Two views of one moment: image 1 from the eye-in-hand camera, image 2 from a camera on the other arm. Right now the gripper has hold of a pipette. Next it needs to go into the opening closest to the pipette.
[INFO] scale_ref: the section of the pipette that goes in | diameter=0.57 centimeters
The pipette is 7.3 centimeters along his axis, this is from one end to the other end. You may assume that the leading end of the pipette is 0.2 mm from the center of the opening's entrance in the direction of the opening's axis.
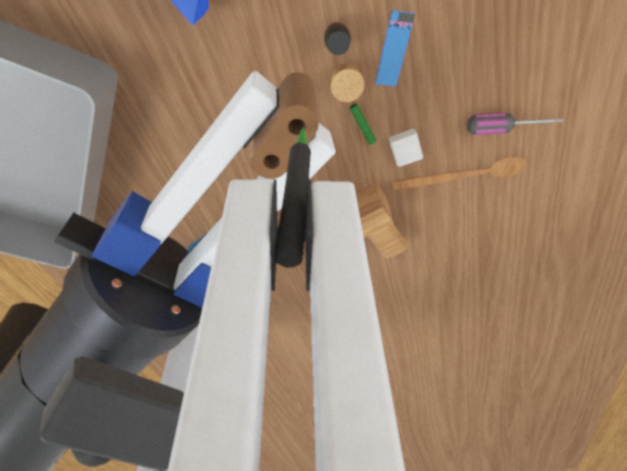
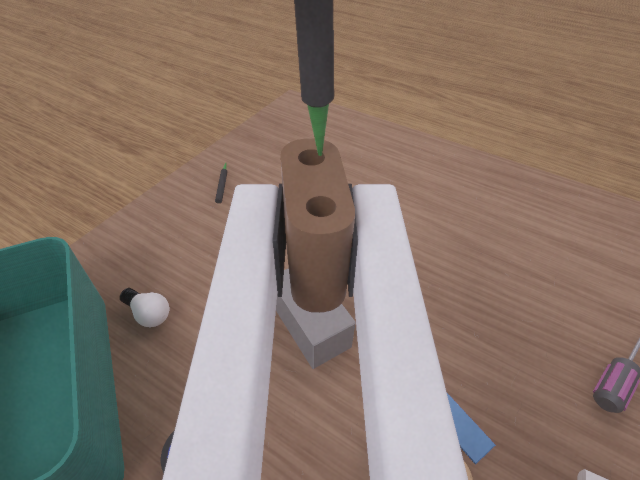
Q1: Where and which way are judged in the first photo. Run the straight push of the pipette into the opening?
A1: Not yet. Swing the pipette's back end 4° right, pivoting on its tip. Move the pipette 0.25 cm left and 0.08 cm to the near side. Then guide it straight in.

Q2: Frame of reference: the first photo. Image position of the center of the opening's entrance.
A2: (297, 127)

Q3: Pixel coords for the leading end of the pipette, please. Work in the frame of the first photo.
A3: (303, 129)

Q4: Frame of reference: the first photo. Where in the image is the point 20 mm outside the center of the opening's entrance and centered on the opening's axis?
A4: (297, 153)

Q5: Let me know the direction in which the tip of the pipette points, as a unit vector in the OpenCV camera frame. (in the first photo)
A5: [0.05, -0.67, 0.74]

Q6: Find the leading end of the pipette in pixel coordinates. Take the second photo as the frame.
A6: (320, 154)

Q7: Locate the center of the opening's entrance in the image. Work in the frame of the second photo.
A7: (311, 157)

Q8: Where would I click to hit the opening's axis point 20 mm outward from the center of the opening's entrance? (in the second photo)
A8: (311, 89)

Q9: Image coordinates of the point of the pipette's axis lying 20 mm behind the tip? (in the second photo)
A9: (317, 88)

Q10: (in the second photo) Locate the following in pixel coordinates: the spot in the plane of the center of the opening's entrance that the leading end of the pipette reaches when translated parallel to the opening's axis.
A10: (320, 155)

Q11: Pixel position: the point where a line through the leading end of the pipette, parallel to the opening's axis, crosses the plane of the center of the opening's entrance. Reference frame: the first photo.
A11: (303, 128)

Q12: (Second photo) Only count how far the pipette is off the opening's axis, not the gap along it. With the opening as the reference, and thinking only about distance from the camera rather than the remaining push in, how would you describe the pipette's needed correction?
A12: Closer to the camera

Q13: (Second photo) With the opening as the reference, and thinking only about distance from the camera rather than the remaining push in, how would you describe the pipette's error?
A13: Further from the camera than the target
